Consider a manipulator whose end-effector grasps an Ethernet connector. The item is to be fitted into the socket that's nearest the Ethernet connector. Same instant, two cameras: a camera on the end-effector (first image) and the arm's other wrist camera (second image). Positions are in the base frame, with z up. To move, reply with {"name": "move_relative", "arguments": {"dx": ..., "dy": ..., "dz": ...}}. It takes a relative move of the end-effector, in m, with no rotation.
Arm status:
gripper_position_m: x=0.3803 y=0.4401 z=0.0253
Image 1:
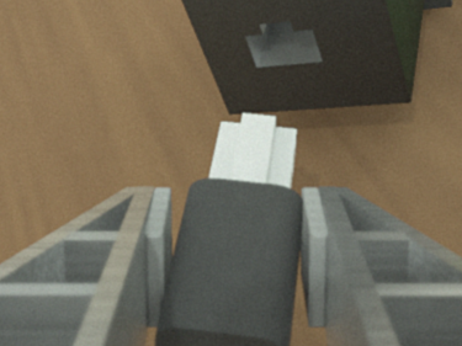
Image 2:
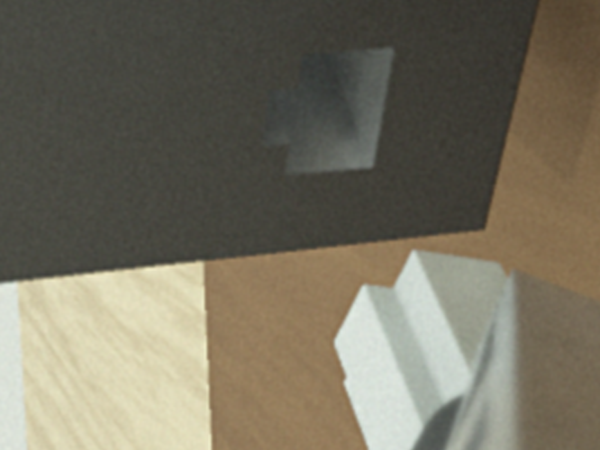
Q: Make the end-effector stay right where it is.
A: {"name": "move_relative", "arguments": {"dx": 0.0000, "dy": 0.0000, "dz": 0.0000}}
